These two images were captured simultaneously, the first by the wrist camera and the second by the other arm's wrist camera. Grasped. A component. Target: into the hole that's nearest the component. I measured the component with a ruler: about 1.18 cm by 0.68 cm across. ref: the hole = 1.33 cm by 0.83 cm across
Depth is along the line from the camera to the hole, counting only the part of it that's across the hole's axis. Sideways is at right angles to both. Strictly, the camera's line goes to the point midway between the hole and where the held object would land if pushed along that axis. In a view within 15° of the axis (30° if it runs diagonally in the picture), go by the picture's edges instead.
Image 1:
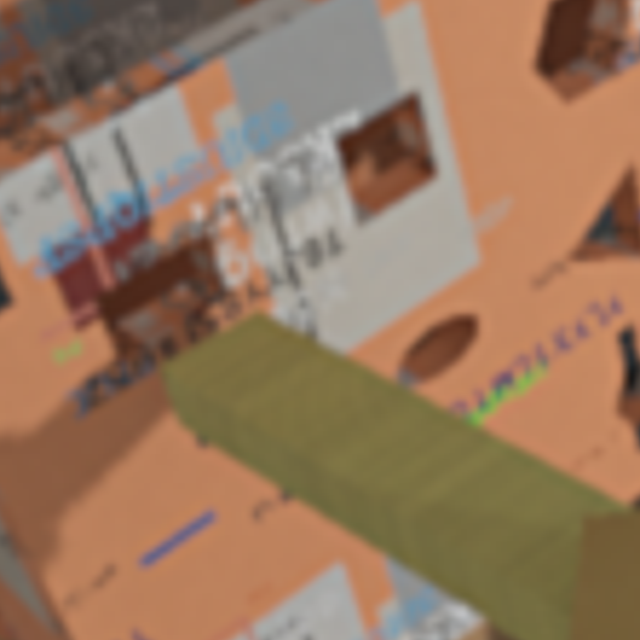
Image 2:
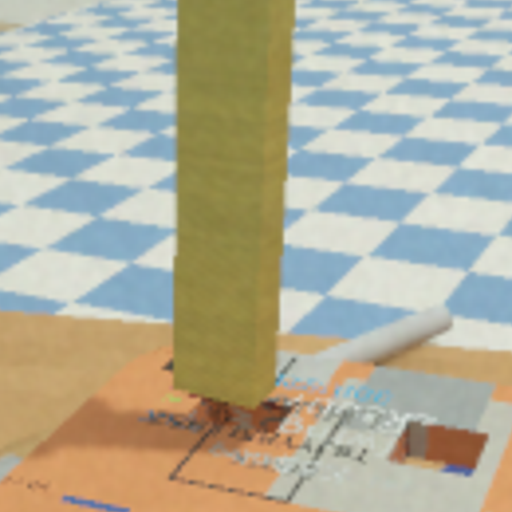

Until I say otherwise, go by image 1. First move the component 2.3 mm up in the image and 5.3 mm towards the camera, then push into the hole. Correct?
Not yet. Swing the component's rear end 4° down in the image and 3° away from the camera, pivoting on its tip. Turn it 4° counterclockwise, as seen from its rear end. Then make that move, and guide it straight in.
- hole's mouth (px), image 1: [163, 296]
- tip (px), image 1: [219, 366]
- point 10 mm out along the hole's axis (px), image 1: [219, 337]
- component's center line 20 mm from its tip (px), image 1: [341, 437]
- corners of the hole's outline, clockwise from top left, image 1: [91, 298], [207, 228], [230, 295], [119, 365]
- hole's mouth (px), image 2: [240, 412]
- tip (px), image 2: [224, 389]
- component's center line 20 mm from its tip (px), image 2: [229, 243]
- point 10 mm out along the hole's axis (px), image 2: [238, 347]
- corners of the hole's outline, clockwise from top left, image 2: [209, 391], [295, 406], [274, 434], [184, 418]
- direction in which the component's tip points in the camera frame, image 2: [-0.04, 0.90, 0.43]
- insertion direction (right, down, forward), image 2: [0.02, 0.87, 0.49]
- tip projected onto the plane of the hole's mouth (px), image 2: [226, 432]
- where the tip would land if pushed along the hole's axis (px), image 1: [183, 340]
